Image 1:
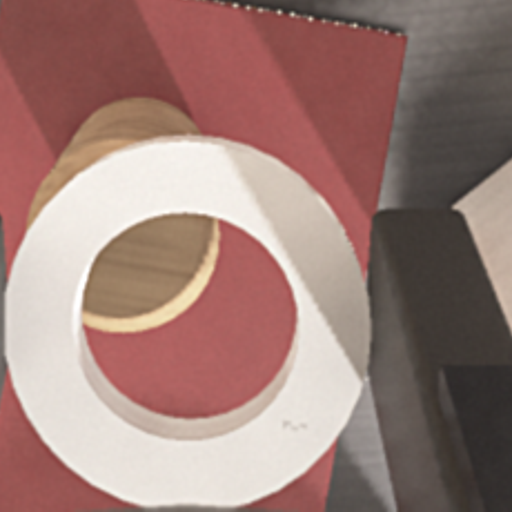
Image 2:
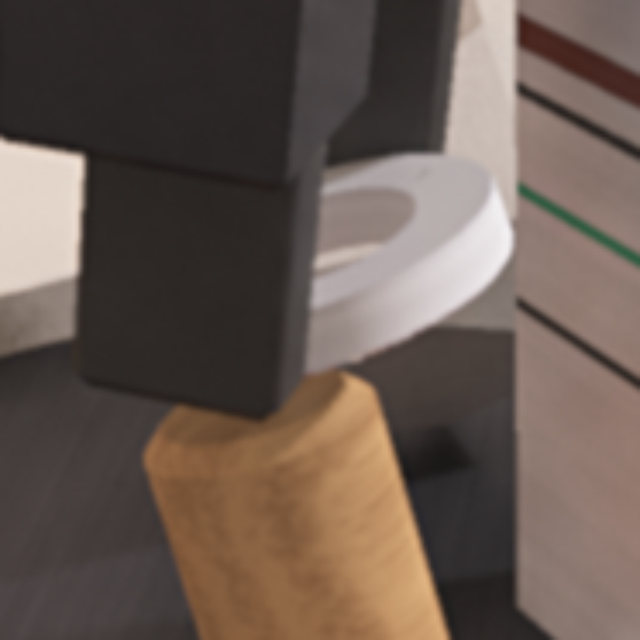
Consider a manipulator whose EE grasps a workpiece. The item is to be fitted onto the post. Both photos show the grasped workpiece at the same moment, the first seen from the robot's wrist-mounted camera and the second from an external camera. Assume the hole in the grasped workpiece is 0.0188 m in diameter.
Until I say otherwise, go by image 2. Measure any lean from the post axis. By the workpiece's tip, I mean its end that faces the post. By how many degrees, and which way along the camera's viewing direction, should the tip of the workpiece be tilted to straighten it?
2.7° toward the camera

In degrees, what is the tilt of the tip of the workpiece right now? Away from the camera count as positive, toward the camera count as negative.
+2.7°

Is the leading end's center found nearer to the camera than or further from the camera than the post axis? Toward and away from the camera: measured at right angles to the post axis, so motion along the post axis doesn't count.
Further

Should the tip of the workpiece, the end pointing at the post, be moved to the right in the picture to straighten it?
No

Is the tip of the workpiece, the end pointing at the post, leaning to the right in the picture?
Yes
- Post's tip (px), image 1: (121, 240)
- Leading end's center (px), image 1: (188, 310)
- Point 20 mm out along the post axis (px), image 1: (105, 305)
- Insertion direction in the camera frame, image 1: [0.00, 0.00, 1.00]
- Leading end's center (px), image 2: (315, 299)
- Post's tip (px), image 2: (251, 404)
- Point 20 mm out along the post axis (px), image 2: (175, 156)
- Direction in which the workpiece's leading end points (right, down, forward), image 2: [0.36, 0.88, 0.30]
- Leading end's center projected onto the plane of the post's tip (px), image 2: (334, 363)
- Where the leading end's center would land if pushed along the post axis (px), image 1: (188, 292)

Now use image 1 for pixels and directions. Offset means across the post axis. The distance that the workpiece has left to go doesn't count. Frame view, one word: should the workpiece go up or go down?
up

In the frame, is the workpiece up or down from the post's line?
It's down from the line in the frame.

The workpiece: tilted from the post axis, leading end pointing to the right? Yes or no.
Yes

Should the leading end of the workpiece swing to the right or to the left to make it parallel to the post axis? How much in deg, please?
Left, 3.5°
